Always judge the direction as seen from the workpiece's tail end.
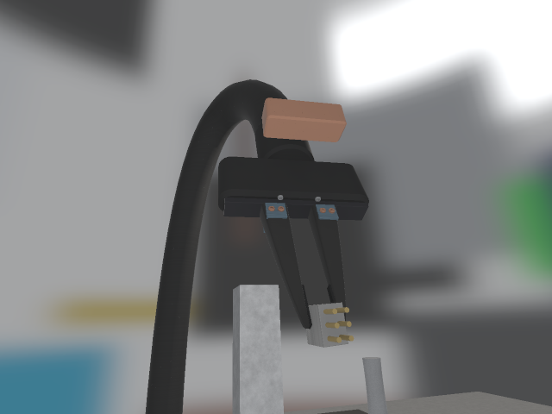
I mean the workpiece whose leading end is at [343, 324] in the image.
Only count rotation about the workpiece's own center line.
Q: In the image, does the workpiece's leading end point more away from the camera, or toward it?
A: Toward

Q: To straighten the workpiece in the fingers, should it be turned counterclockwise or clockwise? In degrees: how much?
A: Counterclockwise, 4°
